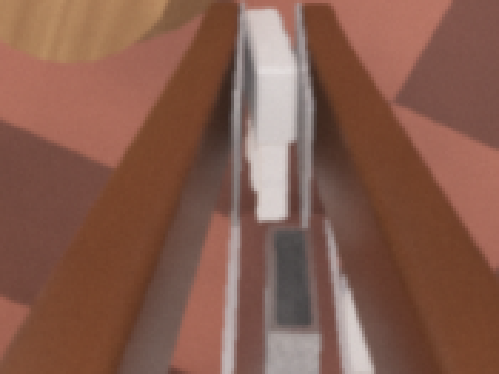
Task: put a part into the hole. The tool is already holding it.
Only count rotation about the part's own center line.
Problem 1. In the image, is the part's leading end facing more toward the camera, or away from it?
away
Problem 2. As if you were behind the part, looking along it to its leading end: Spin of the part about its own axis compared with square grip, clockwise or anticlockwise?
anticlockwise
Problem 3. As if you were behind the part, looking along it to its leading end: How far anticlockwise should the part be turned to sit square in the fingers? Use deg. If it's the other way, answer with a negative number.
-8
